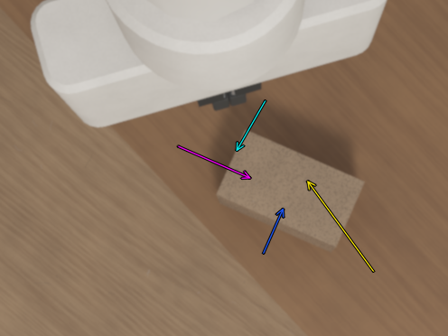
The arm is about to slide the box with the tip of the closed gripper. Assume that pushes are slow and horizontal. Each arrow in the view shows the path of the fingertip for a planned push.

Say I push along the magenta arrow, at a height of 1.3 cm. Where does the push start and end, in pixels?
From (178, 146) to (249, 177)

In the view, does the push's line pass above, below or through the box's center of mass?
Through it

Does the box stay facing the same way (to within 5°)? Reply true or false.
true
